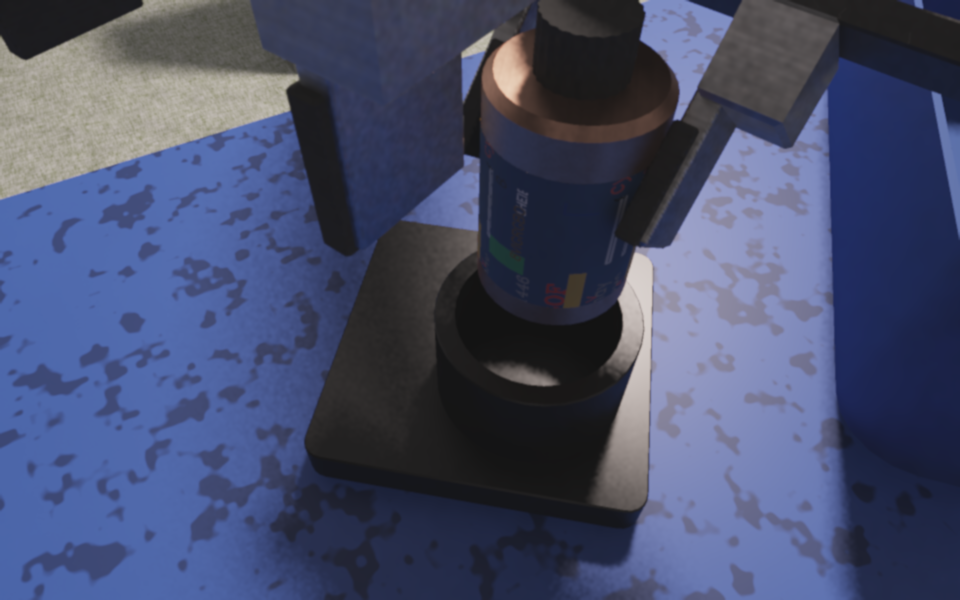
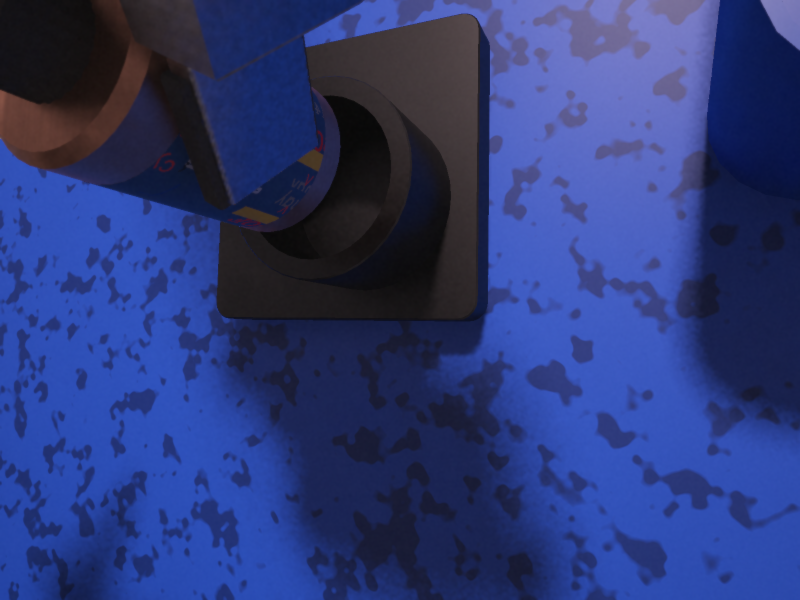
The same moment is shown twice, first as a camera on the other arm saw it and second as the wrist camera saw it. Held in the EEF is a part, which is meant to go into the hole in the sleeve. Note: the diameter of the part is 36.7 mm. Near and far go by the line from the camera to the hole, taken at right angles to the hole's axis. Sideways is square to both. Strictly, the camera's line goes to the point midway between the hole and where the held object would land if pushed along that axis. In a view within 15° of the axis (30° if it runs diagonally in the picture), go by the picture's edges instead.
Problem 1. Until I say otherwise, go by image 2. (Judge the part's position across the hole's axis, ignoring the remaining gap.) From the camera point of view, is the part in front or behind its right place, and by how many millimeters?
In front, 1.7 mm
